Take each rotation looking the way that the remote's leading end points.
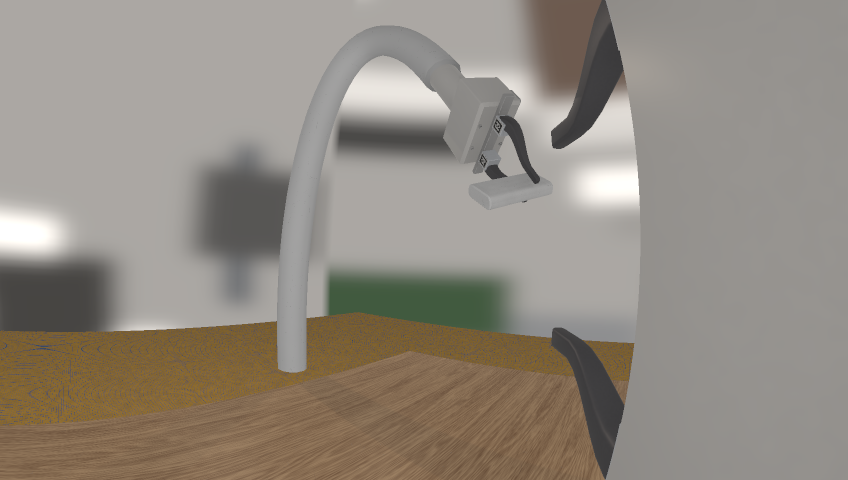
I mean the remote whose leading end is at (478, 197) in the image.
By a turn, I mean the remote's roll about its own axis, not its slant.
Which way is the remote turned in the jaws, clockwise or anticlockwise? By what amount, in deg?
27 degrees clockwise
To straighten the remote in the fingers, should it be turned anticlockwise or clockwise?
Anticlockwise
